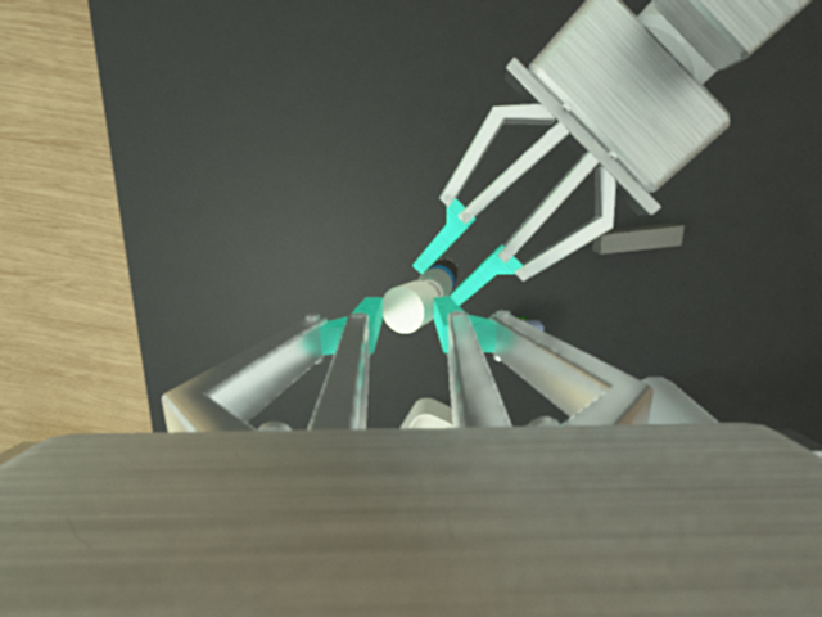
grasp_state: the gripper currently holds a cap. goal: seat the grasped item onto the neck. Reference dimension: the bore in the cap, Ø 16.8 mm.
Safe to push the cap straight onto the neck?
No. Swing the cap's tail end 16° to the right, pivoting on its leading end. Move the cap 2.1 mm toward the bottom of the picture. Then slide it straight on.
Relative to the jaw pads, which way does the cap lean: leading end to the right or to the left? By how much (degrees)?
right, 27°
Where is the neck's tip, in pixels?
[429, 293]
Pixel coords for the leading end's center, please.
[420, 301]
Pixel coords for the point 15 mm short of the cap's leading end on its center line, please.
[406, 308]
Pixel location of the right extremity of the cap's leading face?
[440, 303]
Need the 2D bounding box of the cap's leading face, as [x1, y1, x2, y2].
[401, 280, 440, 322]
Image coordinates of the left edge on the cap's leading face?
[401, 299]
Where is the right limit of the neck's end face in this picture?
[442, 294]
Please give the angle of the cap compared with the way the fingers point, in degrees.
27°
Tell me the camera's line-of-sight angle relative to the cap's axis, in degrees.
28°
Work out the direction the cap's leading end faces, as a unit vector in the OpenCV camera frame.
[0.45, -0.21, 0.87]
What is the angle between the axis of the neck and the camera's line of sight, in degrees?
14°
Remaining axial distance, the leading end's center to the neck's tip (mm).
Can't tell exactly when looking along the axis: probably 26 to 47 mm. A look from the side would settle it.
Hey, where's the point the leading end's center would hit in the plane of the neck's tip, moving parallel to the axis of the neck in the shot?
[429, 290]
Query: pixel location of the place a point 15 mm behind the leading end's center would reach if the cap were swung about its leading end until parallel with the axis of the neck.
[414, 308]
